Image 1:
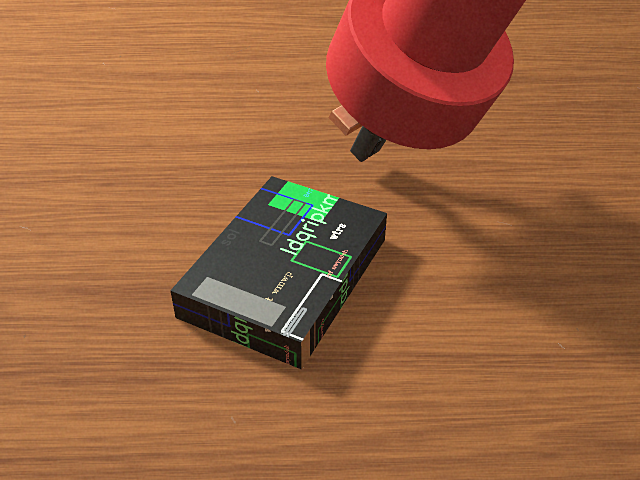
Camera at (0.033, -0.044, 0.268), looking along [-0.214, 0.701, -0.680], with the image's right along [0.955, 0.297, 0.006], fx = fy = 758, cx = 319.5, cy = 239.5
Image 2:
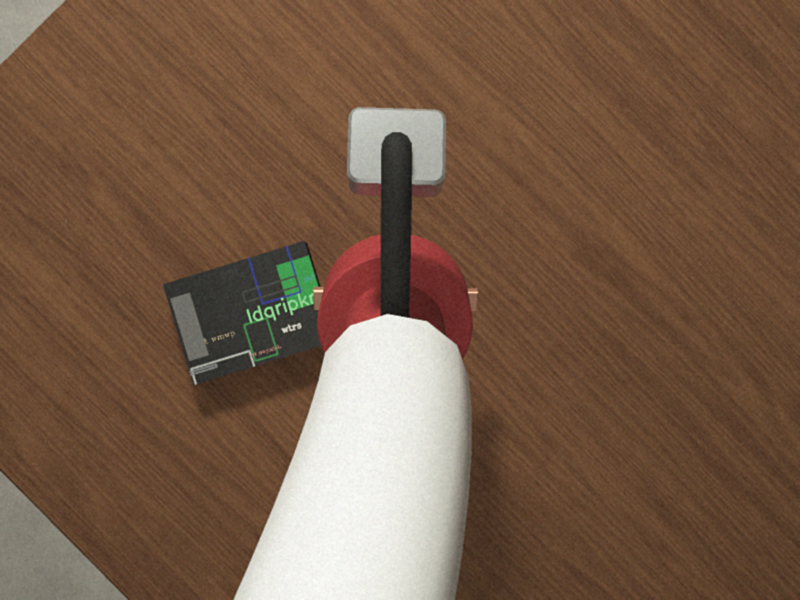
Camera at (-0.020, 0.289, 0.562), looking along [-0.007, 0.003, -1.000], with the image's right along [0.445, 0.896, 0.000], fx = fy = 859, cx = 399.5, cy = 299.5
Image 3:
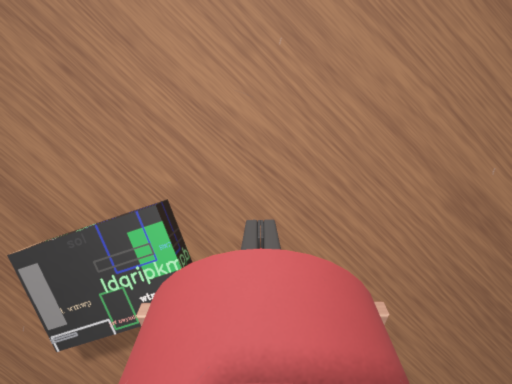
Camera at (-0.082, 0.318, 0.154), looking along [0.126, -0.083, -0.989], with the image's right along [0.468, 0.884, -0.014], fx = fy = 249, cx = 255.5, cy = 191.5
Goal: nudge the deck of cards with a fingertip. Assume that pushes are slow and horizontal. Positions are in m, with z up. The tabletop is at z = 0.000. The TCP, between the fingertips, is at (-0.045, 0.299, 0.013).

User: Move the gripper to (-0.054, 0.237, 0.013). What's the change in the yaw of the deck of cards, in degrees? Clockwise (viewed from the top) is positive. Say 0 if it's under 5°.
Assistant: 0
